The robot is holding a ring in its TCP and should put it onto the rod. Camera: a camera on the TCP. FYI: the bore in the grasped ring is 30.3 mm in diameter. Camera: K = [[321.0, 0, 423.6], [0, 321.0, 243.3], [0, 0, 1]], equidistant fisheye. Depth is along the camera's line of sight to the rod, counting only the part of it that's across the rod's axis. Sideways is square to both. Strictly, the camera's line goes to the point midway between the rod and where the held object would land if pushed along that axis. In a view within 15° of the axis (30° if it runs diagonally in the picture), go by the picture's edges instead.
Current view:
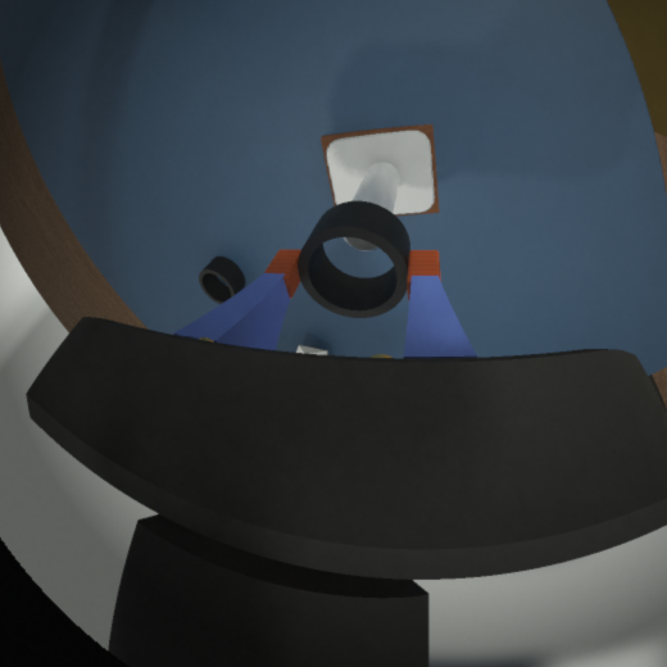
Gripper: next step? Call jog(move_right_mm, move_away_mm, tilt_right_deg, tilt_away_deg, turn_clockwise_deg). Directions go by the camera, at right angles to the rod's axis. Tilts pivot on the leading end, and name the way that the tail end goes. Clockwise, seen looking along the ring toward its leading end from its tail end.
jog(-0.5, -1.4, 0, 0, 0)

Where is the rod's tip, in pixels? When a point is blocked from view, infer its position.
(363, 233)

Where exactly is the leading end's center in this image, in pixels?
(361, 246)

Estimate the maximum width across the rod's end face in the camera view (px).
39

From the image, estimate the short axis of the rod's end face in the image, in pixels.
34

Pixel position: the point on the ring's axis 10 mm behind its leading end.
(356, 260)

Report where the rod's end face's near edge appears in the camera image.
(369, 216)

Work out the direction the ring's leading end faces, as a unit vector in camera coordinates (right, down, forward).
[0.00, -0.52, 0.86]

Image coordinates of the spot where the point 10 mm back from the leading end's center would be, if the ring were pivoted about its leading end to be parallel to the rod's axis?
(356, 260)

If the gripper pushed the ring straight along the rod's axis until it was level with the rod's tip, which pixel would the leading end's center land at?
(364, 236)

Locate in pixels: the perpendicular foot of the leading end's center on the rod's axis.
(360, 242)

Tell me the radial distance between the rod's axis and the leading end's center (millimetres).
1
